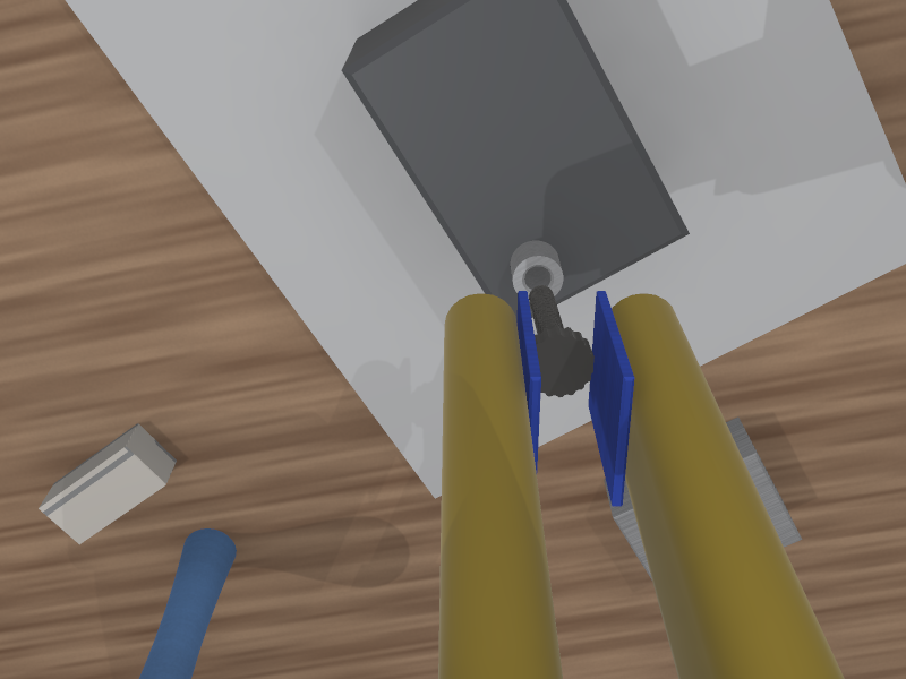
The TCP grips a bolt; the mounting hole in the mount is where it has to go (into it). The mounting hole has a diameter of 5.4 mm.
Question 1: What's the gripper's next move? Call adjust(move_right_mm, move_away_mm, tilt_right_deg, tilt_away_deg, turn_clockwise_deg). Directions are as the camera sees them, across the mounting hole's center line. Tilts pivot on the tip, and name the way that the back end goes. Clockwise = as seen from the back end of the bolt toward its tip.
adjust(0.0, 0.1, -2, 0, 0)

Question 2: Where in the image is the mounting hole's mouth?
(538,279)

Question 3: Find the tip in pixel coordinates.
(541,296)

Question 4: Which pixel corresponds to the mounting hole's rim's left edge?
(524,282)

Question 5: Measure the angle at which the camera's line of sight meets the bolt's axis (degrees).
25

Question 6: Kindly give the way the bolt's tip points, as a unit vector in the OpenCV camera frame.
[-0.03, -0.45, 0.89]

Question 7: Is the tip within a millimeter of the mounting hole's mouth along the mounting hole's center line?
No

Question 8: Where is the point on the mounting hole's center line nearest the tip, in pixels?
(541,296)

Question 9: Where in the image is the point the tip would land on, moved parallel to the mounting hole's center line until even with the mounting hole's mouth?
(537,279)
